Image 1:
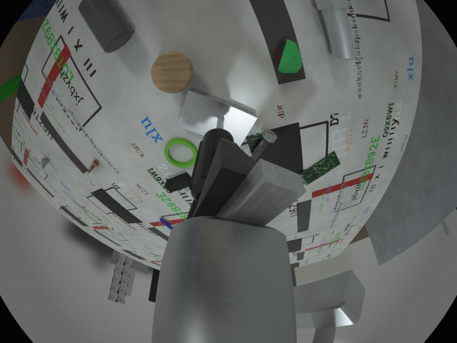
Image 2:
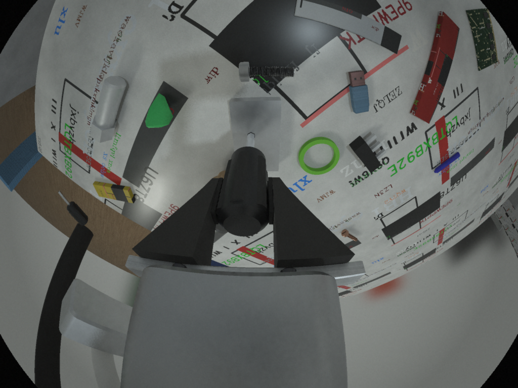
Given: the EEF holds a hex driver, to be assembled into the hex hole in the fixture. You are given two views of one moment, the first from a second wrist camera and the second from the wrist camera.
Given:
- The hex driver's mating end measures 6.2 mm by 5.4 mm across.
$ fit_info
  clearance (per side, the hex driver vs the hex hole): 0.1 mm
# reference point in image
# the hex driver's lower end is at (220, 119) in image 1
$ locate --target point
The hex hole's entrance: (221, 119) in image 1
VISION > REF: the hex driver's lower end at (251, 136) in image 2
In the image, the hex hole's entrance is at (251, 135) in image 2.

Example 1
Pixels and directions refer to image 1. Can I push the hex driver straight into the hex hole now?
Yes. It's lined up and straight, so guide it straight in.
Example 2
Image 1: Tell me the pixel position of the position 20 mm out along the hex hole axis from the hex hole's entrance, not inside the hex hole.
(219, 129)
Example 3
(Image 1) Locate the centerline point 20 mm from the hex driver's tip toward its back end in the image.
(219, 129)
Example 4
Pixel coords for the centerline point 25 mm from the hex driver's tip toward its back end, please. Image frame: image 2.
(249, 151)
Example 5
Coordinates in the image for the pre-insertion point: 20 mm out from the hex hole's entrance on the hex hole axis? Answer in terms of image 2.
(249, 148)
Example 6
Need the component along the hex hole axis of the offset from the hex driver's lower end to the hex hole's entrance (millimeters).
0
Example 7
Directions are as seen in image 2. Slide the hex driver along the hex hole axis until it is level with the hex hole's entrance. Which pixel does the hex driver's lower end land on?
(251, 136)
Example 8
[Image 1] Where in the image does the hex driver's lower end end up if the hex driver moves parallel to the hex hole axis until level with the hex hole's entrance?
(220, 118)
